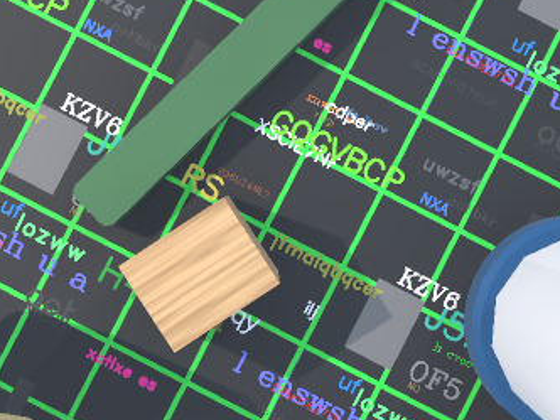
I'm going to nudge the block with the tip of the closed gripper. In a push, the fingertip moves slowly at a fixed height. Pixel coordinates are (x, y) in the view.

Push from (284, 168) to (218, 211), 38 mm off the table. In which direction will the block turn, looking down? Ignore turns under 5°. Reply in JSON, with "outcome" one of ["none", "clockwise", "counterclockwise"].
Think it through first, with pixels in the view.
In the view, it goes mostly left.
The center of mass is at (203, 268).
The push's line passes above the center of mass.
Pushing left, above the center of mass, turns it counterclockwise.
Answer: {"outcome": "counterclockwise"}
